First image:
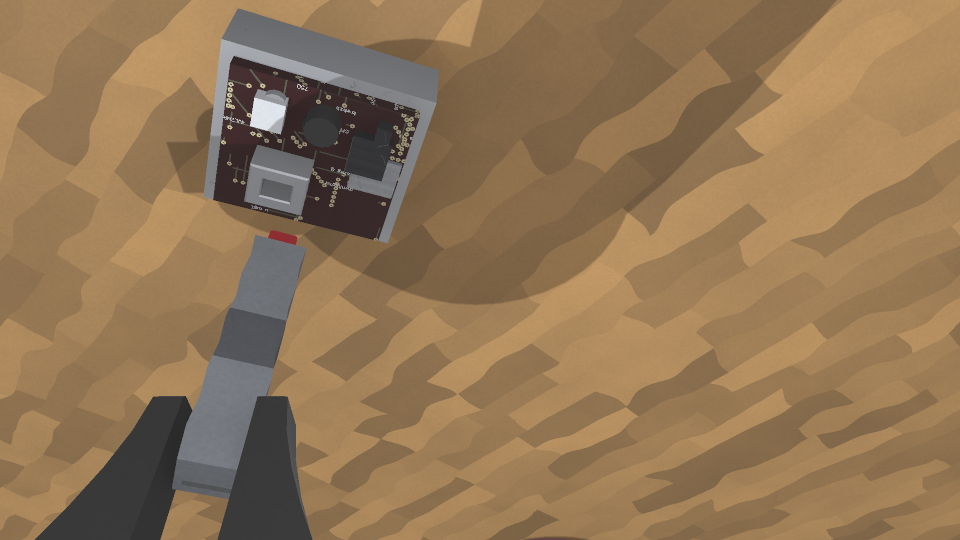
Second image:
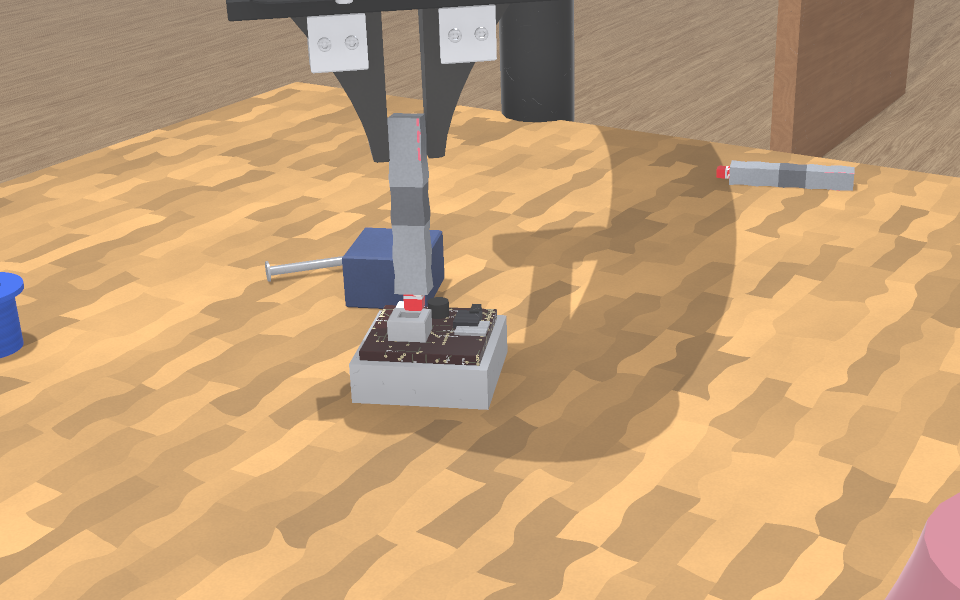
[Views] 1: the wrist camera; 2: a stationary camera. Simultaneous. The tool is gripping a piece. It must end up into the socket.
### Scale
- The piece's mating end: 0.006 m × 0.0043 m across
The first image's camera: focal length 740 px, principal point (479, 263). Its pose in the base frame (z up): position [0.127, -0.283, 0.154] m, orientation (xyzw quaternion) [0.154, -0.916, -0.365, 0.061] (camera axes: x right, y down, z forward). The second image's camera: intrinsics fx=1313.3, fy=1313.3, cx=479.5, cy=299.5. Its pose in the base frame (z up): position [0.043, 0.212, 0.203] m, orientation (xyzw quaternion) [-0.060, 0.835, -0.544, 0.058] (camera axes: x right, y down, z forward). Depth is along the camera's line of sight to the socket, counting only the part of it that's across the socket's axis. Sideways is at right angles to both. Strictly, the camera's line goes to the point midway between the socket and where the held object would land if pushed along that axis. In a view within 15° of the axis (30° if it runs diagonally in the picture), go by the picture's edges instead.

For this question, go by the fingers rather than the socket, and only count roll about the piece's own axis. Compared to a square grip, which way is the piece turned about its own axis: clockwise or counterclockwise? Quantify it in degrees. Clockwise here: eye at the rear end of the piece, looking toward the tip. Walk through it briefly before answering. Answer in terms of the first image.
Across its tip, its midline runs from (271, 236) to (294, 242)
Square in the fingers, that would run from (271, 239) to (294, 239)
So it's rolled about 20° clockwise
Final answer: 20° clockwise
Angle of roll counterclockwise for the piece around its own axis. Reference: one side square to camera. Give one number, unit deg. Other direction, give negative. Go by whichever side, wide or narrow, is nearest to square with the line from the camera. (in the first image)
3
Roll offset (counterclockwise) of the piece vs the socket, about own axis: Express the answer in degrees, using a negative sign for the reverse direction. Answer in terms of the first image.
-1
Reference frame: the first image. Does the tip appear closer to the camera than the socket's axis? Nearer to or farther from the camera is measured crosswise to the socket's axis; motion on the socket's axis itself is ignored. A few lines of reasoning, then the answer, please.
The first image: tip at (283, 239), socket at (276, 191)
The second image: tip at (414, 309), socket at (409, 314)
Let g be the gap along the axis, d the offset away from the first image's camera, and s the offset to the right in the first image
s ≈ 4.4 mm
In the first image it looks 9.6 mm out along the axis: 0.65 g + 0.76 d - 0.02 s = 9.6
In the second image it looks 1.6 mm out along the axis: 0.91 g - 0.39 d - 0.12 s = 1.6
Solving: g = 5.7 mm, d = 7.9 mm
Final answer: no
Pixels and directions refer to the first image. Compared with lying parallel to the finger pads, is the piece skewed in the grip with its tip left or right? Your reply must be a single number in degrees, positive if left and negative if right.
1
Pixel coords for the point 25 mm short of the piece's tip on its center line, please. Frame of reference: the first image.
(259, 315)
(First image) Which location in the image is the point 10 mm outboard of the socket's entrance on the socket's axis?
(266, 220)
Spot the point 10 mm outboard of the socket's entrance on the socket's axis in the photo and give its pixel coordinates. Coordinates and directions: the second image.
(407, 286)
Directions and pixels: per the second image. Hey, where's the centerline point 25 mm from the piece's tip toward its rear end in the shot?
(411, 234)
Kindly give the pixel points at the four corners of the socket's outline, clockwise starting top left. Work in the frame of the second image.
(401, 311), (420, 311), (417, 317), (398, 317)
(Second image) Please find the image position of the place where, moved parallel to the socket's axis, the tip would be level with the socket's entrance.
(415, 325)
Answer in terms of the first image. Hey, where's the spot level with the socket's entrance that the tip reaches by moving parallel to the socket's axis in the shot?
(287, 222)
